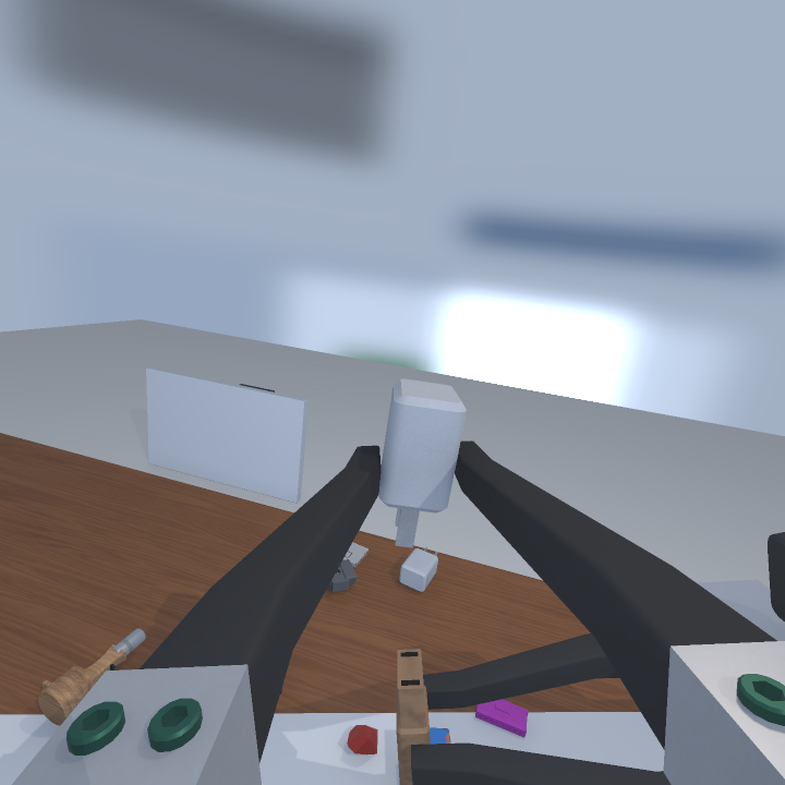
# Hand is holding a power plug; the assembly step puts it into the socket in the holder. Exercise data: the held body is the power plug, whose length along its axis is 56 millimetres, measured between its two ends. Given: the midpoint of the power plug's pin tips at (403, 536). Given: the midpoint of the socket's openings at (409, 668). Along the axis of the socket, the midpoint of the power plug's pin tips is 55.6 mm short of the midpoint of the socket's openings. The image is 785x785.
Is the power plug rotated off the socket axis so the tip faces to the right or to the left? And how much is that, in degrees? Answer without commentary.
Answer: 11 degrees left
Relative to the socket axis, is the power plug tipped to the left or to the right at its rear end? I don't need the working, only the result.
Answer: right
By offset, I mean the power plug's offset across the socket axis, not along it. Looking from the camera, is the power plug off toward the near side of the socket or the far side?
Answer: Far side
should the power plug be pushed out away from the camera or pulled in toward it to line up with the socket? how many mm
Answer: pulled in toward the camera, 4.3 mm
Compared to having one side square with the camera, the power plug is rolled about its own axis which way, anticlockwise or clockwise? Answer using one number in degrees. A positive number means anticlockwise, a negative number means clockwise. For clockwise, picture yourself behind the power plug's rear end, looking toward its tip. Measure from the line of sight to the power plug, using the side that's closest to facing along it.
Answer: 7
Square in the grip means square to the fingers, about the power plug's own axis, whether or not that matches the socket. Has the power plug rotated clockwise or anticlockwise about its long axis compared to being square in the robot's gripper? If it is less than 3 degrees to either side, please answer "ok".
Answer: ok
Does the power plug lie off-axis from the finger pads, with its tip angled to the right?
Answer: no
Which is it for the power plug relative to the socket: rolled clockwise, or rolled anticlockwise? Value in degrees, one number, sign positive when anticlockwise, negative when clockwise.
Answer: 0
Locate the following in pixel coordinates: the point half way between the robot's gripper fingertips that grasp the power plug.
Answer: (415, 457)
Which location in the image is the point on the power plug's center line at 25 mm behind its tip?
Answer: (414, 474)
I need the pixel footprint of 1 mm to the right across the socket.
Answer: 2.6
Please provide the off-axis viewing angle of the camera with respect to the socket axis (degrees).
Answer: 43
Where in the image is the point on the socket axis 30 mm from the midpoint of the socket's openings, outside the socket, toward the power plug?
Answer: (406, 603)
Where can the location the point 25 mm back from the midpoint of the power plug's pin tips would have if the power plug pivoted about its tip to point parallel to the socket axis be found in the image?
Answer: (400, 473)
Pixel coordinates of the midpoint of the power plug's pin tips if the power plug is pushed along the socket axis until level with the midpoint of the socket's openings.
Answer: (409, 658)
